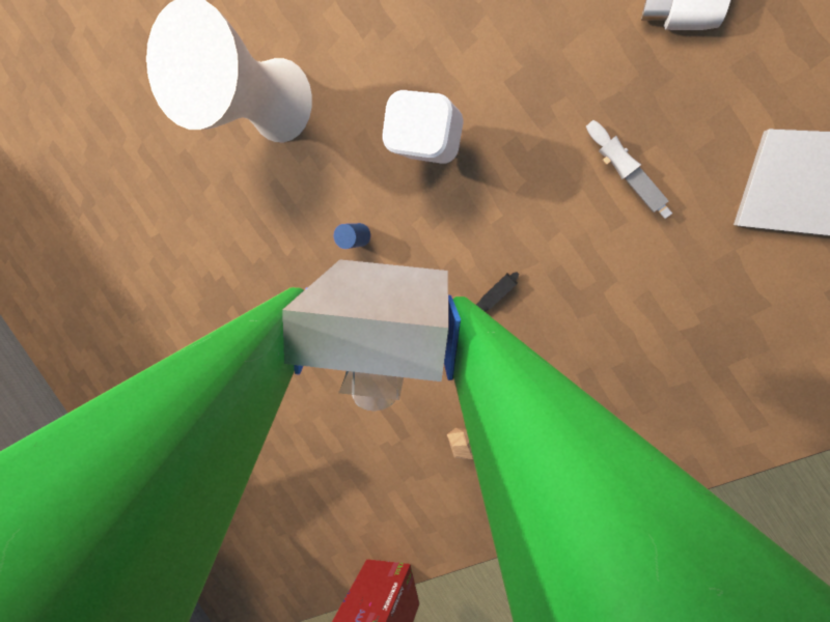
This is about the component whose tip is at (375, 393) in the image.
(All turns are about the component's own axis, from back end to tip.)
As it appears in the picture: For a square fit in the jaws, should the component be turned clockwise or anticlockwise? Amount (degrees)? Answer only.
anticlockwise, 7 degrees
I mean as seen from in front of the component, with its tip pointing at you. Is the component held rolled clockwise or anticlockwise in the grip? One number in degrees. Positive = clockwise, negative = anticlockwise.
-7
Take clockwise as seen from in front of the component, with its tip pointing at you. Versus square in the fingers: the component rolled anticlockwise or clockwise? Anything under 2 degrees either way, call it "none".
anticlockwise
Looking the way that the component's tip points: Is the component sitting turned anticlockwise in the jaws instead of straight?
no
